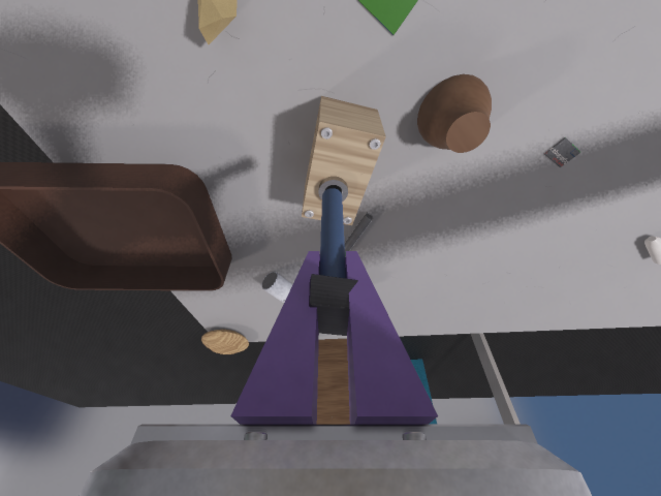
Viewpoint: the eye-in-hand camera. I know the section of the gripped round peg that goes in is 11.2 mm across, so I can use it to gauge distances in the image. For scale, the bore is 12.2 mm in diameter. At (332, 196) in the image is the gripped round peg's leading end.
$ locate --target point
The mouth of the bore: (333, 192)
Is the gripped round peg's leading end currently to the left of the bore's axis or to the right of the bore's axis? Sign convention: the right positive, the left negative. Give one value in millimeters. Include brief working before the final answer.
Tip at (332, 196), bore at (333, 192)
Gap along the axis ≈ 36.6 mm
Pushed straight in, it lands at (331, 162)
Its miss has a component of 1.1 px to the left
Scale that way ≈ 1.47 px/mm
Offset = 1.1 / 1.47 = 0.7 mm
So: -0.7

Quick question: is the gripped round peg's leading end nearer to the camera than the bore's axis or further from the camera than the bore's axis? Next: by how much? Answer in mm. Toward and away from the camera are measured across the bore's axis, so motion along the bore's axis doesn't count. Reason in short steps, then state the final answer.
Tip at (332, 196), bore at (333, 192)
Gap along the axis ≈ 36.6 mm
Pushed straight in, it lands at (331, 162)
Its miss has a component of 29.7 px nearer to the camera
Scale that way ≈ 1.27 px/mm
Offset = 29.7 / 1.27 = 23.4 mm
So: 23.4 mm nearer
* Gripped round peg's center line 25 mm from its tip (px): (332, 227)
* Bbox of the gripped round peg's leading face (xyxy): [322, 188, 342, 204]
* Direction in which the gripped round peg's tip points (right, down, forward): [0.00, -0.73, 0.68]
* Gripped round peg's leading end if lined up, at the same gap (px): (333, 227)
